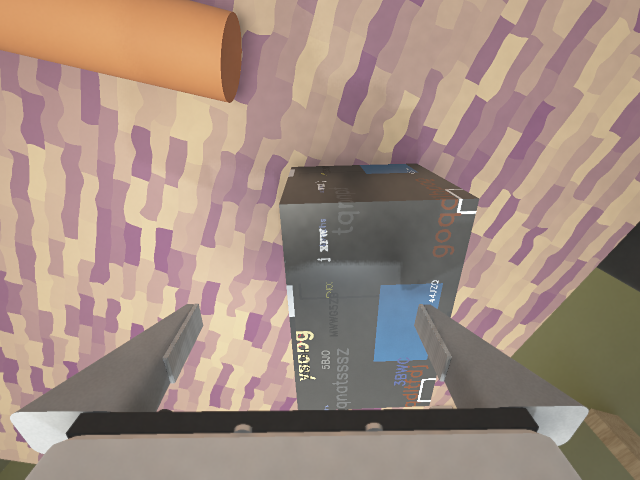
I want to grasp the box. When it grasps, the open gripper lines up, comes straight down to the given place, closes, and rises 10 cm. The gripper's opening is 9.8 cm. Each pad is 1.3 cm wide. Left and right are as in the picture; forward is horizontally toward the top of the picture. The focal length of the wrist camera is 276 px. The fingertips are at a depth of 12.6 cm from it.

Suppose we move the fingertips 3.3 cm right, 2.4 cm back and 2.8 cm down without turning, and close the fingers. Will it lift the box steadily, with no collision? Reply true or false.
true

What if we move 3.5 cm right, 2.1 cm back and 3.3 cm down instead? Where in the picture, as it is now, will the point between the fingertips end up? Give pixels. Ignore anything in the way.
(369, 303)

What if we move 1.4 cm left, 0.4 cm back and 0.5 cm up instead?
(279, 330)

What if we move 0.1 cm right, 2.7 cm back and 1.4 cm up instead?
(312, 381)
